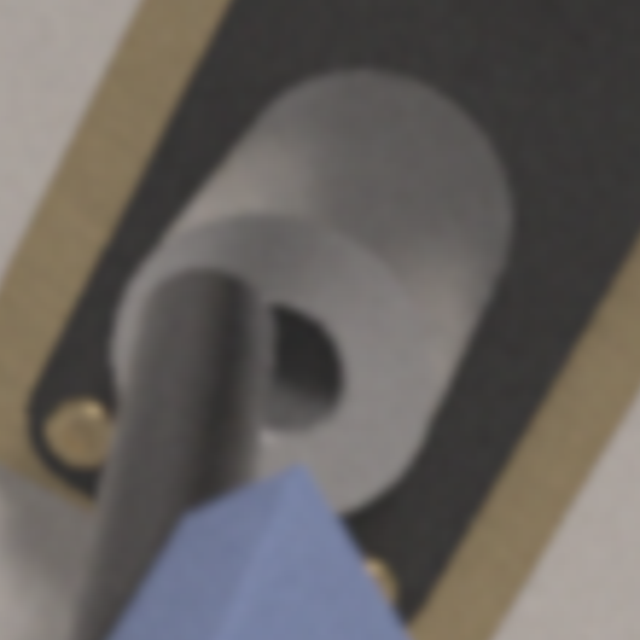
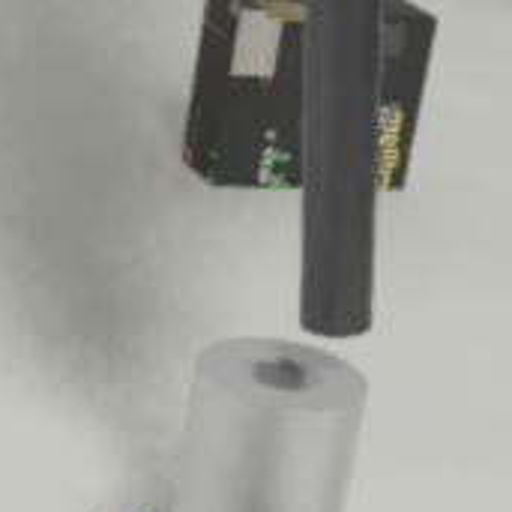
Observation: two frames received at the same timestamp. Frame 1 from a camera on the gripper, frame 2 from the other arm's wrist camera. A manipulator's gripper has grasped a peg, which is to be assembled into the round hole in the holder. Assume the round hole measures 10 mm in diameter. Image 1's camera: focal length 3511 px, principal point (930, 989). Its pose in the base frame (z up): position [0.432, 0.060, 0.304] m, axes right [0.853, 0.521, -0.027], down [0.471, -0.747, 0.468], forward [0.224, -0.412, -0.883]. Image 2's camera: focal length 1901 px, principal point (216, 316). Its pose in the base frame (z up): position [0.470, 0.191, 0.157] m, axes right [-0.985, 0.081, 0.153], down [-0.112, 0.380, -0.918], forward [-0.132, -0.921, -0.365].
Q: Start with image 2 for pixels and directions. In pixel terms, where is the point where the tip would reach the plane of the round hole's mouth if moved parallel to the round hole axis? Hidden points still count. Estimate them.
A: (323, 388)
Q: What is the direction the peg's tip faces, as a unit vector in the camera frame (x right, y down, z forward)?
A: [0.00, 0.92, 0.39]
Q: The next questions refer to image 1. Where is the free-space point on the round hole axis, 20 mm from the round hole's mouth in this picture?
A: (216, 463)
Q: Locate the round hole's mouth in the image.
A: (274, 370)
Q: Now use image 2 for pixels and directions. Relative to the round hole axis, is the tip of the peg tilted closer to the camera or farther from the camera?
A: Farther
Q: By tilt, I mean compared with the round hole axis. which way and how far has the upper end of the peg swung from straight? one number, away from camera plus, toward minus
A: -2°
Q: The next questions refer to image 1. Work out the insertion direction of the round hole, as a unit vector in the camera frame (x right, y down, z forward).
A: [0.03, -0.47, 0.88]
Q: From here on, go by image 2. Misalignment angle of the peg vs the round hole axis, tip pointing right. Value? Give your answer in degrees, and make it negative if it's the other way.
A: 9
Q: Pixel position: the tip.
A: (335, 323)
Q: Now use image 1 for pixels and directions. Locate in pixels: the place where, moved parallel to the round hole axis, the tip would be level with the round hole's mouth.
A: (233, 293)
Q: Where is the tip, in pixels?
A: (206, 332)
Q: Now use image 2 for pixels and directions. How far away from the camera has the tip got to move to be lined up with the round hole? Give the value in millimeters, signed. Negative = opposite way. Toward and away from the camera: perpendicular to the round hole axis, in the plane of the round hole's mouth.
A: 2.5
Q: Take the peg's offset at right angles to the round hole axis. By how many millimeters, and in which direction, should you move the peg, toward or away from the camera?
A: 2.5 mm away from the camera
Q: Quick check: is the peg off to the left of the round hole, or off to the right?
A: It's off to the right.
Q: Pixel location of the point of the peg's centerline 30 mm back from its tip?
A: (341, 97)
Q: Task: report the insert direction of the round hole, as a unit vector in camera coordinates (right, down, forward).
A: [-0.15, 0.92, 0.37]
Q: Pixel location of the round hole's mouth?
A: (282, 372)
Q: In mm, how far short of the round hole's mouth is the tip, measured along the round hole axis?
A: 9.1 mm
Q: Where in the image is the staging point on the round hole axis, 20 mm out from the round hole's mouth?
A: (308, 230)
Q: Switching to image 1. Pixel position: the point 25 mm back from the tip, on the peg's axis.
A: (180, 480)
